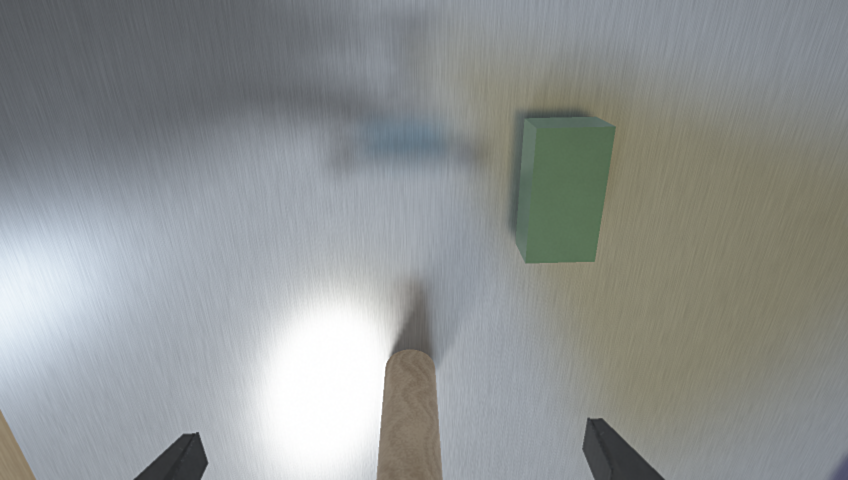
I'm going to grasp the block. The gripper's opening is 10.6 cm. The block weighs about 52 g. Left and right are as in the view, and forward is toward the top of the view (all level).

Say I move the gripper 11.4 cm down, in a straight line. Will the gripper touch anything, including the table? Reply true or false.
false

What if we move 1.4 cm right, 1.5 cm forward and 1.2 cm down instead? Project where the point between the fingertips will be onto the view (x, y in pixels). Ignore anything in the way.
(442, 369)
